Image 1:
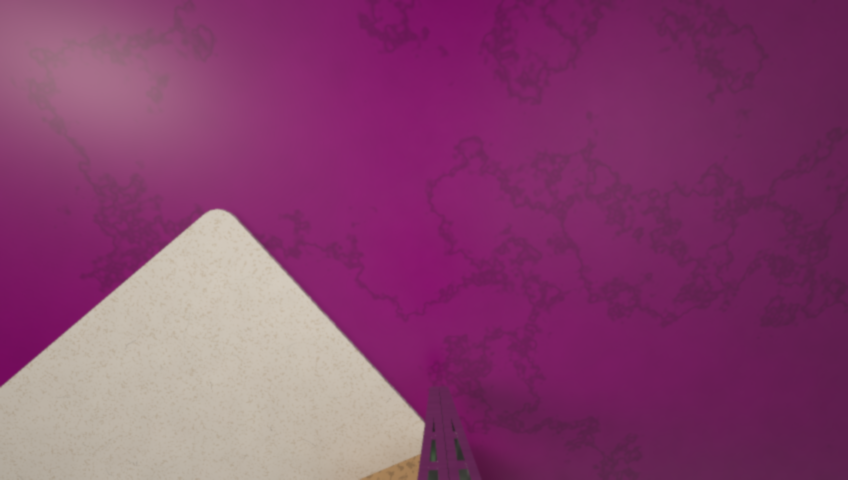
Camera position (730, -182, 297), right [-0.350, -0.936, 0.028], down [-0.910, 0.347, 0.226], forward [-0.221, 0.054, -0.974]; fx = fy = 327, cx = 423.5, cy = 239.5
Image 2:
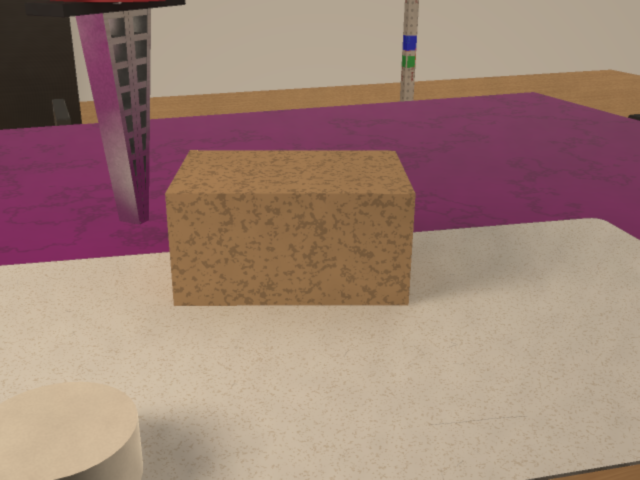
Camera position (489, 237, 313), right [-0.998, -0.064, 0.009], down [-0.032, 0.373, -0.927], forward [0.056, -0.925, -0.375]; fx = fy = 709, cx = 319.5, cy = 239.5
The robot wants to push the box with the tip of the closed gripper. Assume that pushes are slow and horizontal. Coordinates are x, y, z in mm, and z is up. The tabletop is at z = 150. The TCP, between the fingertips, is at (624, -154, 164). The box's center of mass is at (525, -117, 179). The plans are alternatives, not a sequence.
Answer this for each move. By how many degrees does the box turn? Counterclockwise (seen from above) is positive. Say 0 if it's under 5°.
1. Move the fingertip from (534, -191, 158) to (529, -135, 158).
0
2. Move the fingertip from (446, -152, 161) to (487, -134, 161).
0
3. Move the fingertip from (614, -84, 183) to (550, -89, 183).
14
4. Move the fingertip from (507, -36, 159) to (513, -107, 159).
14
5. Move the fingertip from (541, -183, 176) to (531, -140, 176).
0
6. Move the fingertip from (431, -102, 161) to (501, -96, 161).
-21
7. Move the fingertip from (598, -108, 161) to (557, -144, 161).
-29
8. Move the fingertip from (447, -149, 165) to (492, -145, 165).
10
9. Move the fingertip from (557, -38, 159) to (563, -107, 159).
-29
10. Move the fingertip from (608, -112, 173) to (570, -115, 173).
0
